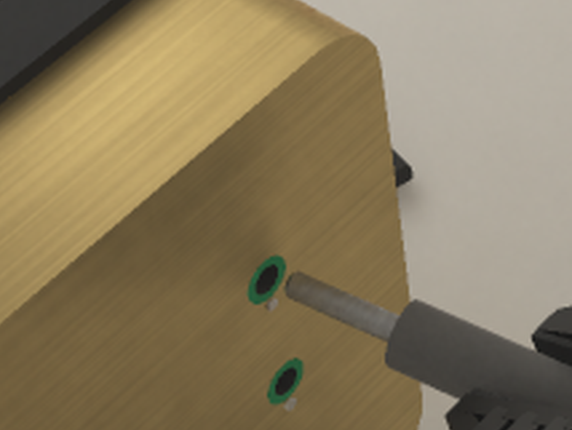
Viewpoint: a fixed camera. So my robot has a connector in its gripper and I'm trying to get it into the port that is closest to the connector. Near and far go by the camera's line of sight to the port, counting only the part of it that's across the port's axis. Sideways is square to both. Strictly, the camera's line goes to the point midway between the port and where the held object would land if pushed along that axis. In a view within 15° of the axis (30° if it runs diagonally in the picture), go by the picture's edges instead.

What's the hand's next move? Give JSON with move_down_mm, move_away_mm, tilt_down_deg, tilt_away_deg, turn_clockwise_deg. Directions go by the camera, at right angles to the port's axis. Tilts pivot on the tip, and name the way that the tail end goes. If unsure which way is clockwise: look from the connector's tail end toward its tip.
{"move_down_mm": 1.3, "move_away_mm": -1.1, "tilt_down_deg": 8, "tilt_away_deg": -8, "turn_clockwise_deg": 0}
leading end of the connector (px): (290, 283)
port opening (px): (266, 279)
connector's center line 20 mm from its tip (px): (416, 339)
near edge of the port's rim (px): (259, 275)
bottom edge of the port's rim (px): (257, 294)
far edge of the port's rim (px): (273, 284)
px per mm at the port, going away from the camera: 3.7
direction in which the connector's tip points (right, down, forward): [-0.85, -0.34, 0.40]
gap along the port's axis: 3 mm
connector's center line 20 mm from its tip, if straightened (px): (400, 353)
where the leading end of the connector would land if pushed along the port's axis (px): (275, 273)
